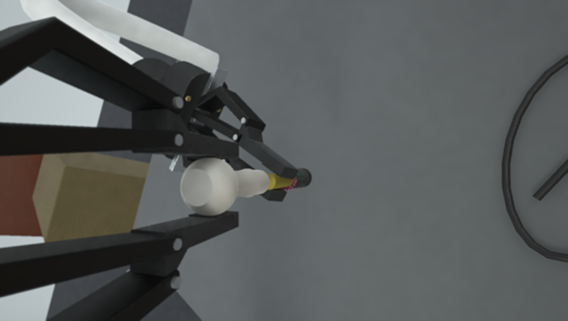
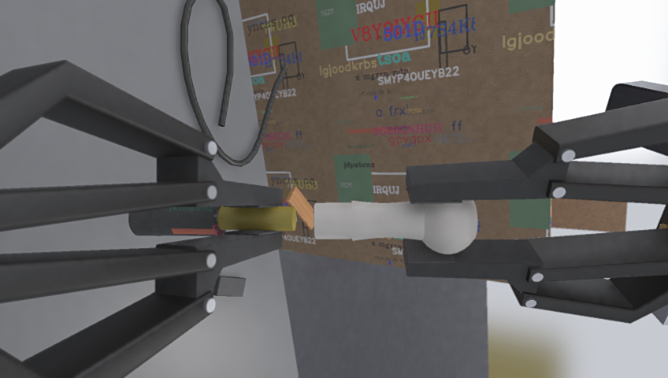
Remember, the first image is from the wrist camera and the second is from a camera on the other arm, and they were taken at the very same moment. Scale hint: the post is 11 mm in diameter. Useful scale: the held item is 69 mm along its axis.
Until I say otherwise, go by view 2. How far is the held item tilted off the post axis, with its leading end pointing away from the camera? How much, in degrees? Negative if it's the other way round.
-1
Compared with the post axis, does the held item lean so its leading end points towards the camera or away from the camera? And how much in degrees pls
1° towards
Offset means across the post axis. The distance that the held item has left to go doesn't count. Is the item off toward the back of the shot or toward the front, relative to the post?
Toward the front
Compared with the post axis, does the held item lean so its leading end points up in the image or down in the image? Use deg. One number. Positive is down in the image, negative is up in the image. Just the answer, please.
+1
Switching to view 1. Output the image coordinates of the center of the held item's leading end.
[258, 181]
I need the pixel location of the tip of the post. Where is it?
[268, 181]
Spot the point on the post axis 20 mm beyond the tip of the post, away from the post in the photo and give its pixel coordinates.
[255, 183]
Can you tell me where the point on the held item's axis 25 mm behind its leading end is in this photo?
[241, 183]
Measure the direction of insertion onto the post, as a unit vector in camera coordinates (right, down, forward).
[0.38, 0.01, 0.93]
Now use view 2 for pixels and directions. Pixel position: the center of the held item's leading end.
[315, 221]
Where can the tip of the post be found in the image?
[294, 218]
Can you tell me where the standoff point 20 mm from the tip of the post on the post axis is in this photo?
[337, 219]
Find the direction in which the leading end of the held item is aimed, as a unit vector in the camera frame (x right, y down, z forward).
[-1.00, 0.02, 0.07]
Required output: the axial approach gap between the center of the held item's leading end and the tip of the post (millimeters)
10
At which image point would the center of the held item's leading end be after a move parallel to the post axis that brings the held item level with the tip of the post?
[293, 220]
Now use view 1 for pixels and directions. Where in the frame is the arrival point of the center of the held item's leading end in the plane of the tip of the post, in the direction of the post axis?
[265, 181]
